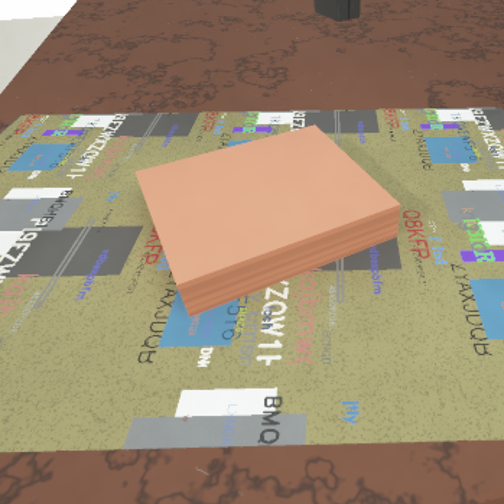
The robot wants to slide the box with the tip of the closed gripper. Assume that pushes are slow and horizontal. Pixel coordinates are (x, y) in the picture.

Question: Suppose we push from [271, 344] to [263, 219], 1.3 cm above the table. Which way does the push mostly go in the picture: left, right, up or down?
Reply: up

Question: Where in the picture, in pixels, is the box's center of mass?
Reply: [263, 203]

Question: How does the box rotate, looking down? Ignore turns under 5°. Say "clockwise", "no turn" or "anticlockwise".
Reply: no turn
